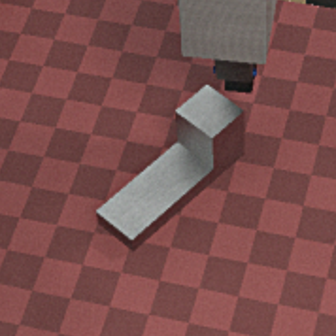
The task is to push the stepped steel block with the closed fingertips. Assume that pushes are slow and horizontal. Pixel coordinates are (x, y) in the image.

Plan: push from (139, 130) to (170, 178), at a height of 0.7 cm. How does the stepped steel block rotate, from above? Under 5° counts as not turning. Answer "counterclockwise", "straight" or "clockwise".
counterclockwise
